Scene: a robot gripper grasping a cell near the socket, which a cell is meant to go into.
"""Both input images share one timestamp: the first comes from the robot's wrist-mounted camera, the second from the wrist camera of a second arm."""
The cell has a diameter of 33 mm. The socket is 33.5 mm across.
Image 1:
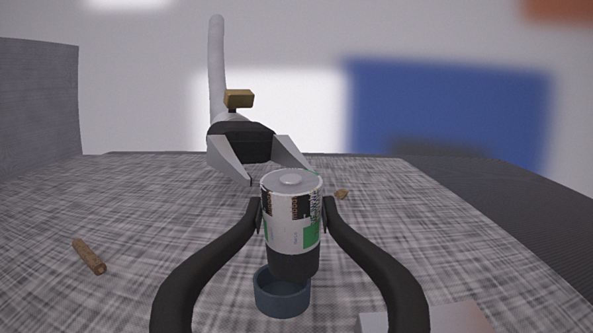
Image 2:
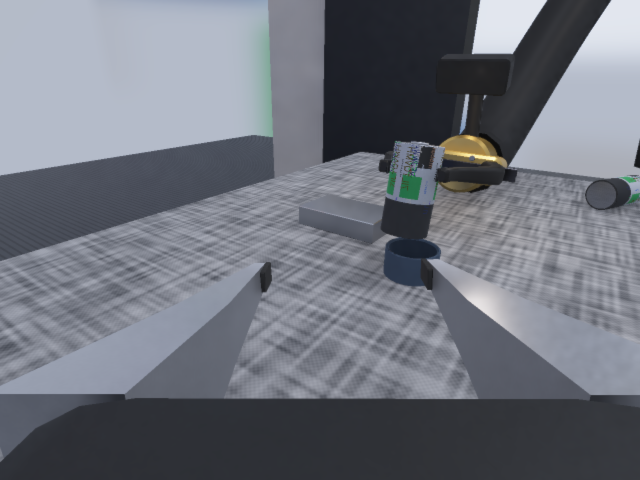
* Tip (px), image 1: (293, 264)
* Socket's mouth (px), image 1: (281, 277)
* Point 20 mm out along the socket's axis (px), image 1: (281, 253)
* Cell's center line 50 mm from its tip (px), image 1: (291, 198)
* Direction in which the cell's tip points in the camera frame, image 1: [0.01, 0.92, 0.39]
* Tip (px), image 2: (403, 232)
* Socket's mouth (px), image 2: (412, 247)
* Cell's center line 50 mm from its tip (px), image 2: (416, 161)
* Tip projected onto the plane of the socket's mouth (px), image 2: (402, 245)
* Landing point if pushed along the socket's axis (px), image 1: (293, 276)
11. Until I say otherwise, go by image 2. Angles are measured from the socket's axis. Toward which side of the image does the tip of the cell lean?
Left
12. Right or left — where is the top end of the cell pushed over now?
It is pushed over to the right.
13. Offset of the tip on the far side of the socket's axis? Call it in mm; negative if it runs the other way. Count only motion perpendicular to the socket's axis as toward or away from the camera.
+1
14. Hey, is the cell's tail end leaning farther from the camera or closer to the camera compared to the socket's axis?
Farther
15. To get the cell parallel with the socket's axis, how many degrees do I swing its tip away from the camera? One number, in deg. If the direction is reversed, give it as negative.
+8
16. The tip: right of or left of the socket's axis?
Left
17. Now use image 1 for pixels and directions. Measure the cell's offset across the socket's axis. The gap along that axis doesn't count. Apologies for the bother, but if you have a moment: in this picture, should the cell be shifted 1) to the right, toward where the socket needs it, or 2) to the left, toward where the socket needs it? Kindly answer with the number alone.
2
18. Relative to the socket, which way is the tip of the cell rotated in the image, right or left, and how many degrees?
Right, 2 degrees
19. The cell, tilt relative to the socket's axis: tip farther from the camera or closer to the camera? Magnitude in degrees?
Farther, 8°
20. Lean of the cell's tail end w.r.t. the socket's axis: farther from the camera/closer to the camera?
Closer
